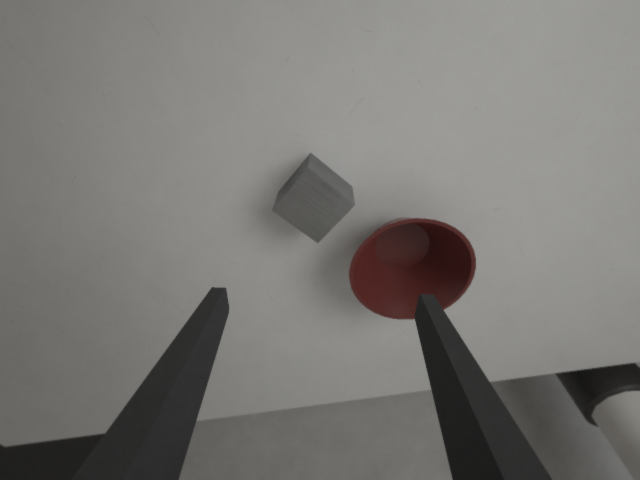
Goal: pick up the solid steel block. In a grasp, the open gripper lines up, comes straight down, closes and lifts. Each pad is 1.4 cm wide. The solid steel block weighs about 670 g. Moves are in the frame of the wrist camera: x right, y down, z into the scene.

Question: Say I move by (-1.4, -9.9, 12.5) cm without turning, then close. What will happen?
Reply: It slips out as the fingers close.

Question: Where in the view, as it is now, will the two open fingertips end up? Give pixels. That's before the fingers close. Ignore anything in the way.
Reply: (251, 150) and (355, 153)

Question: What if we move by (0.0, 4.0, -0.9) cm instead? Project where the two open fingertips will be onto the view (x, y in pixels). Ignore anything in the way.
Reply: (222, 395) and (422, 403)

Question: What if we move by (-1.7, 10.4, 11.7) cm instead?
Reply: (247, 405) and (353, 409)

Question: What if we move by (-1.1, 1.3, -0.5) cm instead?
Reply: (200, 330) and (395, 337)

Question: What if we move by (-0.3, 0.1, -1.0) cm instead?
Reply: (214, 305) and (417, 312)

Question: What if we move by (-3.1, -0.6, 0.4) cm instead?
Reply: (161, 283) and (345, 289)

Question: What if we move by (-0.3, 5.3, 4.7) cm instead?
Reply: (244, 376) and (389, 381)

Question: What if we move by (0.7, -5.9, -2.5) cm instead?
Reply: (227, 152) and (455, 158)

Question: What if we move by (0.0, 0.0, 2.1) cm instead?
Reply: (238, 291) and (405, 296)
